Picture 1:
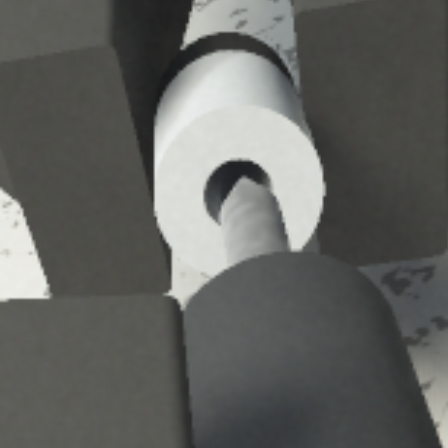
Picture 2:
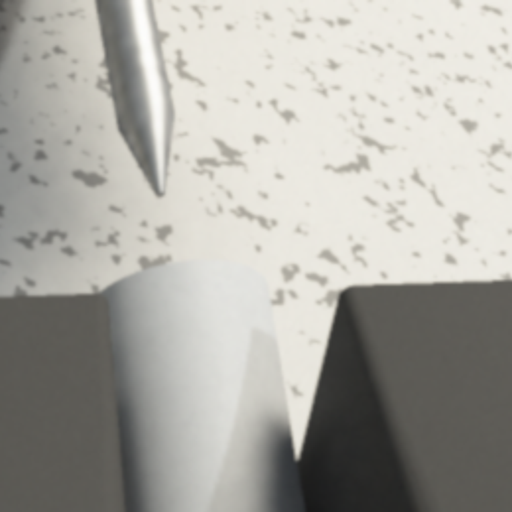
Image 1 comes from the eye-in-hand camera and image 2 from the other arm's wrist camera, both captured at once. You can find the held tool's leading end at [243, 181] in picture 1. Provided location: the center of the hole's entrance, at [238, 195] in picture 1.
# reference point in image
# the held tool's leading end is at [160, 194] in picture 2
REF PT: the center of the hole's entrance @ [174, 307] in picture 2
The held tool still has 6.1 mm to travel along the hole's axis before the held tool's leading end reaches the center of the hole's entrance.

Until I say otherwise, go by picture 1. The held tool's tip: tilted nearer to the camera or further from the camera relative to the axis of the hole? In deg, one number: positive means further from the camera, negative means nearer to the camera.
-5
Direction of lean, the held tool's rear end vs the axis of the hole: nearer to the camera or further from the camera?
Further
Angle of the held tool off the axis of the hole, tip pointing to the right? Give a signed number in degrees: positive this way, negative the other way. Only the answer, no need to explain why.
-1
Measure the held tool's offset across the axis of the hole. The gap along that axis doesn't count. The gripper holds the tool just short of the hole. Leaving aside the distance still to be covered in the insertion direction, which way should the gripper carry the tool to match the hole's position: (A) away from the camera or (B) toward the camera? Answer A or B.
A
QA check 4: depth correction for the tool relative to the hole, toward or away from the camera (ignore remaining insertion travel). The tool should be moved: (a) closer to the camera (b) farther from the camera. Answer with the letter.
b
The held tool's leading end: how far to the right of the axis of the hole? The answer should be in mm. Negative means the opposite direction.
0
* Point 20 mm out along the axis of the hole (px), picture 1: [254, 300]
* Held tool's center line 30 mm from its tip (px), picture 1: [295, 422]
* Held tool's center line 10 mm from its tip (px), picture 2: [135, 61]
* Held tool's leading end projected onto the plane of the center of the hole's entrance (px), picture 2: [173, 288]
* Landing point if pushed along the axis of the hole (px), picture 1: [238, 155]
